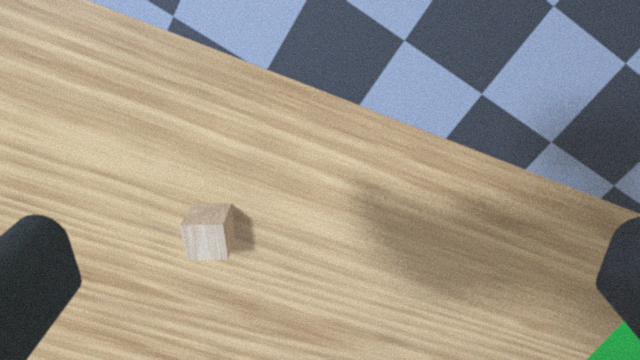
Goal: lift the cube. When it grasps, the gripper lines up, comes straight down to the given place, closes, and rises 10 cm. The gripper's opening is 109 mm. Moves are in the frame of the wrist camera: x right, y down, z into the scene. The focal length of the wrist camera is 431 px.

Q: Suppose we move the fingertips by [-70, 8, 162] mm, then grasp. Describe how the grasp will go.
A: It's held firmly, and lifts cleanly.

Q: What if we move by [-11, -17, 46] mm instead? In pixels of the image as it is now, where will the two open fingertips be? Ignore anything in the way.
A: [126, 175] and [470, 175]
